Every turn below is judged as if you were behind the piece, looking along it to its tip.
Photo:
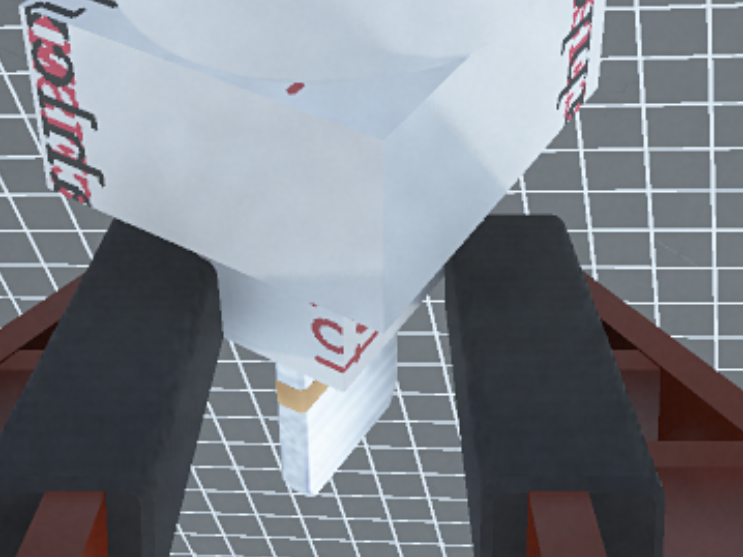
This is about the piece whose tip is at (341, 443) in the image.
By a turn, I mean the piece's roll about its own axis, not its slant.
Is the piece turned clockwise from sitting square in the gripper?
yes
